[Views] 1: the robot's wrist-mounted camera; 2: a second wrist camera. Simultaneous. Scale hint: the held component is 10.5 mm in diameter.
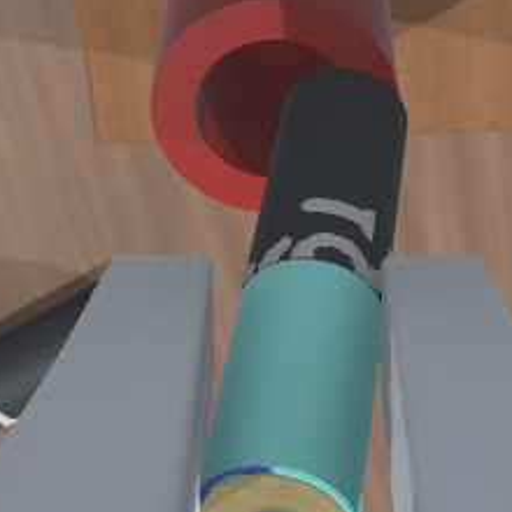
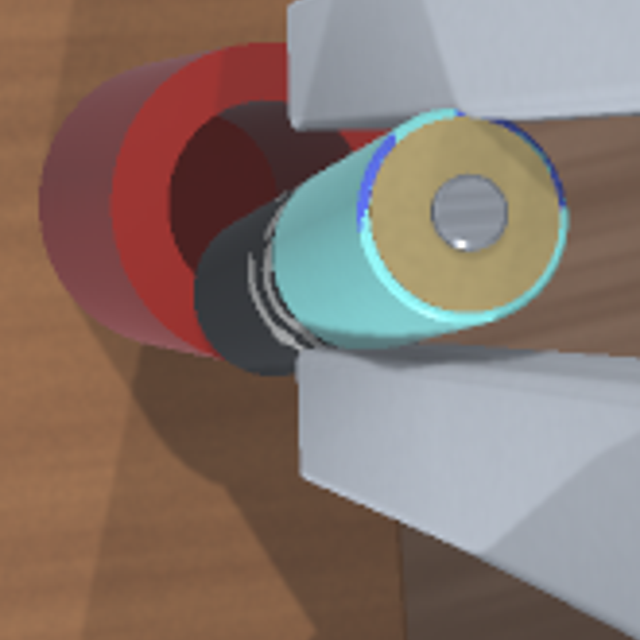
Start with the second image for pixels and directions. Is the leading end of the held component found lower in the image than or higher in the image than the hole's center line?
Lower
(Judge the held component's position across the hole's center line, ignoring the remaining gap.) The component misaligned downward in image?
Yes
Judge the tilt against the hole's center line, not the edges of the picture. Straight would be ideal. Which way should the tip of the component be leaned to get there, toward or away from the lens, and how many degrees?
Toward the lens, 5°
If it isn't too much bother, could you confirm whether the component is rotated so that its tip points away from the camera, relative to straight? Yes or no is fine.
Yes
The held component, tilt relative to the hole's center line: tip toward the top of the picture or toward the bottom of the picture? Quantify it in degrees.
Down, 7°
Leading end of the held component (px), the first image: (345, 117)
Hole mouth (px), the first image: (275, 110)
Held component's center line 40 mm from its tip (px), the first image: (282, 479)
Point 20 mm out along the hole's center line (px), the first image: (271, 251)
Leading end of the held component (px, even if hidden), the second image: (272, 295)
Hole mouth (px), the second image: (268, 203)
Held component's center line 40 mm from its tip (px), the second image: (442, 223)
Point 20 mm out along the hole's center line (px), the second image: (369, 203)
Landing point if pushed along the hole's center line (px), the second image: (268, 294)
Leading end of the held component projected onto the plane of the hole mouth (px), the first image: (345, 112)
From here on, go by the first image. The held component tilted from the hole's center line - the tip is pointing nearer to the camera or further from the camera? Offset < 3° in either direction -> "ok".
Nearer
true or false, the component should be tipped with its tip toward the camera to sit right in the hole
false
